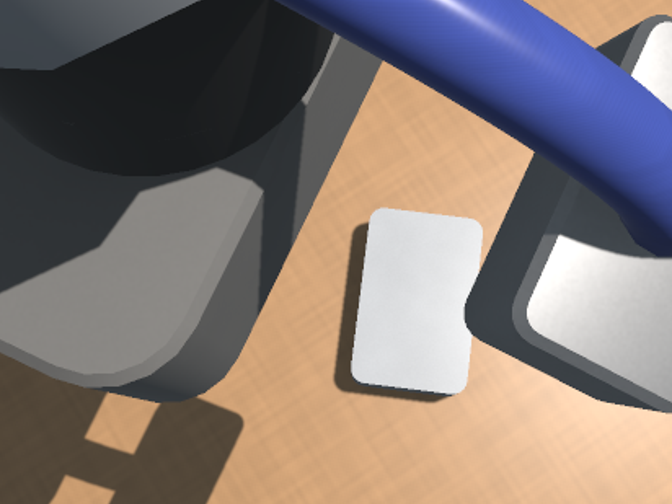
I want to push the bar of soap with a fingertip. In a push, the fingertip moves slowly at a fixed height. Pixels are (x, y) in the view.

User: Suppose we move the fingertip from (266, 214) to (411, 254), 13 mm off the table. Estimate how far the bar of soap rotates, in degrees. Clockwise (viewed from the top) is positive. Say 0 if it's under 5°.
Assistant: 26
